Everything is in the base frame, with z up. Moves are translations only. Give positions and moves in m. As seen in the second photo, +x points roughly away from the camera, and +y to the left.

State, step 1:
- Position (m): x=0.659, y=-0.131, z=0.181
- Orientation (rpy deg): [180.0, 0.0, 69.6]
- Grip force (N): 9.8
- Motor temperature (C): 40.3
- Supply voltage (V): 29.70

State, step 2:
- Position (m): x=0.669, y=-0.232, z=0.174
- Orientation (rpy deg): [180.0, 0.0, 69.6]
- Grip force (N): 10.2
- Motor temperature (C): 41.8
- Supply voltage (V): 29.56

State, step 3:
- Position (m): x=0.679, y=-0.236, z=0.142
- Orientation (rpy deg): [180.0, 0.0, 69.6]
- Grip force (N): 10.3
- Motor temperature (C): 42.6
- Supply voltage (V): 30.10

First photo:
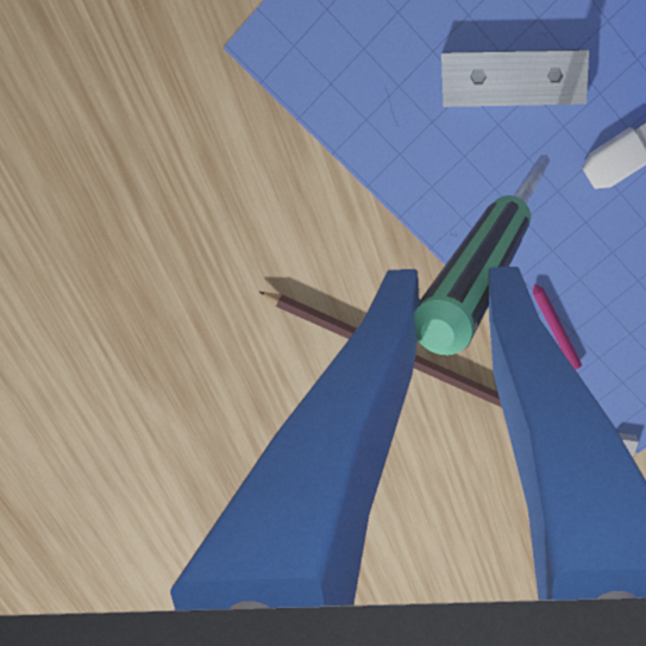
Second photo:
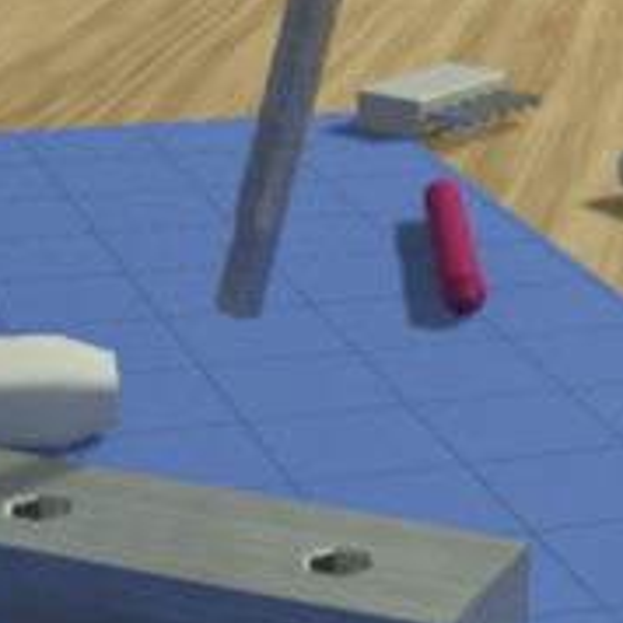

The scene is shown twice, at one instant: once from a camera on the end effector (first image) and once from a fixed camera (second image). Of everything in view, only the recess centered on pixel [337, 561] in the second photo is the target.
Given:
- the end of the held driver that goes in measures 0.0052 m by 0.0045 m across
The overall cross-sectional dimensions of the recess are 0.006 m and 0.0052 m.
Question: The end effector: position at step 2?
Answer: x=0.669, y=-0.232, z=0.174
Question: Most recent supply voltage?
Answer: 30.10 V
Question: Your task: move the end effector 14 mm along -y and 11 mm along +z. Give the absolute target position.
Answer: x=0.679, y=-0.250, z=0.153
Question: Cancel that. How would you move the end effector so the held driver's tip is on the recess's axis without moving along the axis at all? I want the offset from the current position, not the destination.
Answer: x=-0.038, y=-0.013, z=0.000
